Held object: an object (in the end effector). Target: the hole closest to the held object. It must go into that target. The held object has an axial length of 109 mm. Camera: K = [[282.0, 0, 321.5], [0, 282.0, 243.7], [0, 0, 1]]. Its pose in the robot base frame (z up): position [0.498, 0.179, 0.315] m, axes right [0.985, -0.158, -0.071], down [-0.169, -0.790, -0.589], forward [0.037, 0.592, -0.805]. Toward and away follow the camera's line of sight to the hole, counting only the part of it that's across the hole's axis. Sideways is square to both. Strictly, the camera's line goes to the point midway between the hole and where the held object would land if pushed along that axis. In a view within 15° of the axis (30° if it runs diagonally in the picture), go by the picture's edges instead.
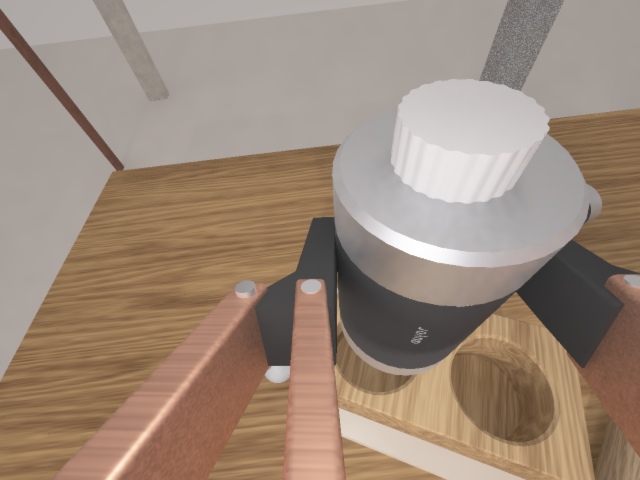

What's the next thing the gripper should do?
Shift the object 6.1 mm left and 0.5 mm away from the camera. Then guide it straight in.
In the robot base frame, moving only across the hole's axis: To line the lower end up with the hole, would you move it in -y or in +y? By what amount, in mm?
+y, 3.8 mm
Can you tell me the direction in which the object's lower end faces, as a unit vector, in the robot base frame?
[0.00, 0.00, -1.00]
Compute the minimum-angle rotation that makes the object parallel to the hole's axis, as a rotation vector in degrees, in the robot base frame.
[0, 0, 0]
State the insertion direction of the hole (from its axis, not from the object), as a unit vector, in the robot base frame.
[0.00, 0.00, -1.00]
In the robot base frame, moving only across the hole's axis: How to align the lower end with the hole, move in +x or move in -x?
-x
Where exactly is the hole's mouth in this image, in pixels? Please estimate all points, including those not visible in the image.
[375, 344]
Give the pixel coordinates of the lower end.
[395, 316]
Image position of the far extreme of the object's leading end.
[408, 274]
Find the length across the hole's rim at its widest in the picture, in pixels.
90 px
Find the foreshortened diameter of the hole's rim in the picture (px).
82 px
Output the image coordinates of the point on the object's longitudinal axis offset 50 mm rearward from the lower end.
[414, 264]
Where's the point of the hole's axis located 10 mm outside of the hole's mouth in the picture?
[376, 339]
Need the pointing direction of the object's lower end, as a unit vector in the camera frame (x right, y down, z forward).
[0.07, 0.59, 0.81]
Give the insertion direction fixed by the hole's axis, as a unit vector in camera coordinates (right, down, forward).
[0.07, 0.59, 0.81]
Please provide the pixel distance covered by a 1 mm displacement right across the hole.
1.5
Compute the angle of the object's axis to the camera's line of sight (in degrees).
24°
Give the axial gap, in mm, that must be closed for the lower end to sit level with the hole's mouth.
57.6 mm
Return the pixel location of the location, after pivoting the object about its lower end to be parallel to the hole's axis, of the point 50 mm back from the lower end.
[414, 264]
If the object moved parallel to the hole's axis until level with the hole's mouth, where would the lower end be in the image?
[383, 348]
